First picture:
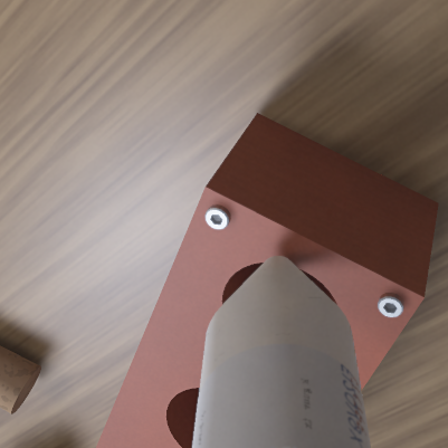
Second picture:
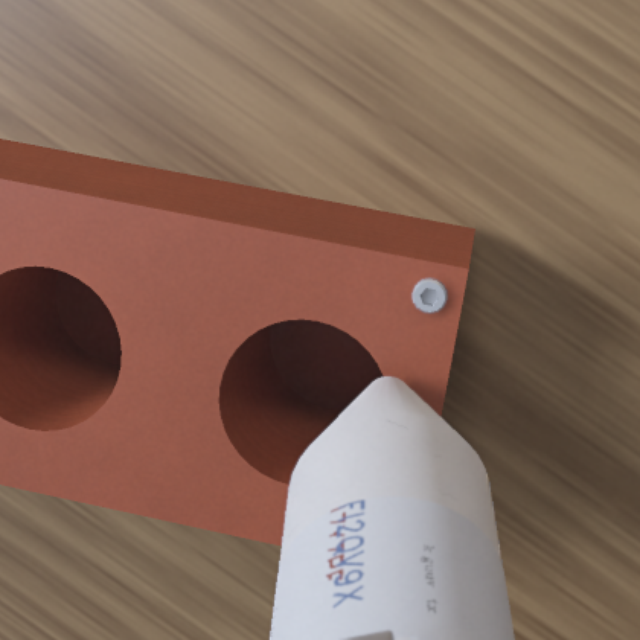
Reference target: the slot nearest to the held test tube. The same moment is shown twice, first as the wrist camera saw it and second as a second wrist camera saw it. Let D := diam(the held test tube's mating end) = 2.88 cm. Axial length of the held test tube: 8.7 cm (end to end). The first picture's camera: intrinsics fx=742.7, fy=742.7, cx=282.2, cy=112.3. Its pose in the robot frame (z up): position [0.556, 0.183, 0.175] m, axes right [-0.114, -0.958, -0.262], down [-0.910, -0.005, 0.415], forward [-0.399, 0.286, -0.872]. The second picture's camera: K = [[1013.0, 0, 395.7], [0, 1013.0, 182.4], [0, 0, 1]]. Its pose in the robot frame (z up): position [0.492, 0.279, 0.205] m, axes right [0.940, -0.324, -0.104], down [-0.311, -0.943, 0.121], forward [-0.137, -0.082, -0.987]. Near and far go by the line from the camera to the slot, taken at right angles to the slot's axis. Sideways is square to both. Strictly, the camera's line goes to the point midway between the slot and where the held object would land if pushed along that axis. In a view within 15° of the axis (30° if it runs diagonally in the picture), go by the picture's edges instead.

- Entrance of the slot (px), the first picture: [280, 313]
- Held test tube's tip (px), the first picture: [277, 269]
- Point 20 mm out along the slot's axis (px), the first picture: [256, 373]
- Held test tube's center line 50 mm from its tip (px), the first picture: [281, 442]
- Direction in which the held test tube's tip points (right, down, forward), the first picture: [-0.02, -0.37, 0.93]
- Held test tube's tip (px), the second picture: [387, 394]
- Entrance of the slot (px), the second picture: [303, 403]
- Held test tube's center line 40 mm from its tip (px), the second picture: [390, 570]
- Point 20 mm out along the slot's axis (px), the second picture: [277, 448]
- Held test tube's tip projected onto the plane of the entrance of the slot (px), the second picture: [389, 389]
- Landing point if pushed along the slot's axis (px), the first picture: [281, 261]
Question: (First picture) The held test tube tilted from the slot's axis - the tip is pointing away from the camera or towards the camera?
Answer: Away
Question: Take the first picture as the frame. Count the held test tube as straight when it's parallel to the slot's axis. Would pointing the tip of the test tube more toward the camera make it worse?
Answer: No
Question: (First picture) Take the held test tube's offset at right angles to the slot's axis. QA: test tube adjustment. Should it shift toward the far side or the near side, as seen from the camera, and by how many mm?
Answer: Far side, 14.5 mm
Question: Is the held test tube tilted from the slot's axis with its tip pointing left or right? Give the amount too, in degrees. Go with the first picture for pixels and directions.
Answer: Left, 14°
